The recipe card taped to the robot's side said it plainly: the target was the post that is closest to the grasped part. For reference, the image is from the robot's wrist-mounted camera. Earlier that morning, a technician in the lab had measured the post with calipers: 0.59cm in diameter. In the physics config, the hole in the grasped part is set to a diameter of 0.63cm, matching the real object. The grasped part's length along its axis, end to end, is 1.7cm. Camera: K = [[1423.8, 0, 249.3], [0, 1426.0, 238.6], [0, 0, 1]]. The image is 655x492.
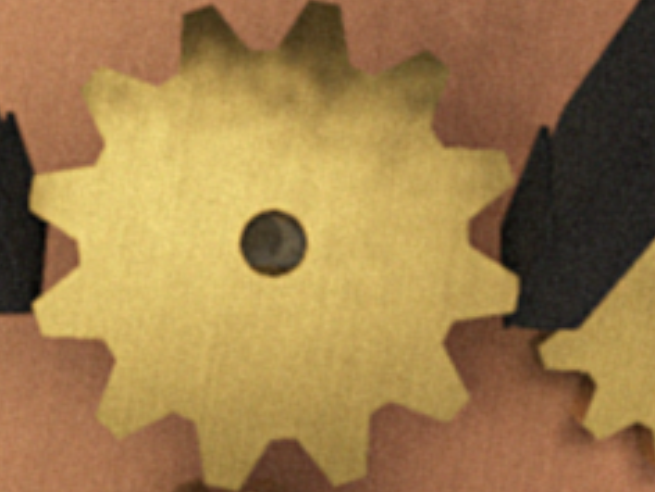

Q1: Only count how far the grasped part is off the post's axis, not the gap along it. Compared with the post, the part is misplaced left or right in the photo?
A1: Right
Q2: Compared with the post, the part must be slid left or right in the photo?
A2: Left
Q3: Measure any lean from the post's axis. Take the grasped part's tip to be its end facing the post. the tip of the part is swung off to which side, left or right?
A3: left
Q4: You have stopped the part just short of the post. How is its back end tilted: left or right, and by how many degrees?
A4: Right, 5°
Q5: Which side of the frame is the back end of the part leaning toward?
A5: Right
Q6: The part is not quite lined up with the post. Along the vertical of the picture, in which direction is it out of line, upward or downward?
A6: Downward
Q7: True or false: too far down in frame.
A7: True
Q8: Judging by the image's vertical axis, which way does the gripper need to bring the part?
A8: Up
